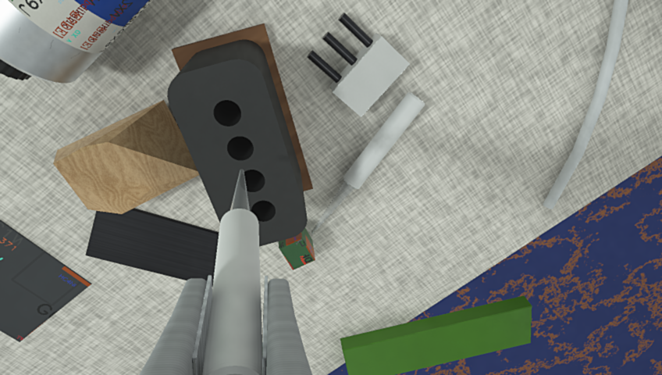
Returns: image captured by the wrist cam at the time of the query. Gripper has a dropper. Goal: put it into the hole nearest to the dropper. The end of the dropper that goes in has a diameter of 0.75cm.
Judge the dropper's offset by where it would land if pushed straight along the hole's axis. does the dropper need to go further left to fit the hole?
yes
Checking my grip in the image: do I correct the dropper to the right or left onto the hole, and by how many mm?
Left, 1.9 mm
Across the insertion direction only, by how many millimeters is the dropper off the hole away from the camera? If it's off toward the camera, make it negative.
+1.1 mm
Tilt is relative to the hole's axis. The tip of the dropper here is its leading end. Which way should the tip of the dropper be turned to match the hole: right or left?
Right
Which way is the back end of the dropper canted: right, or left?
It's canted right.
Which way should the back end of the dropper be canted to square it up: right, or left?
It should be canted left.
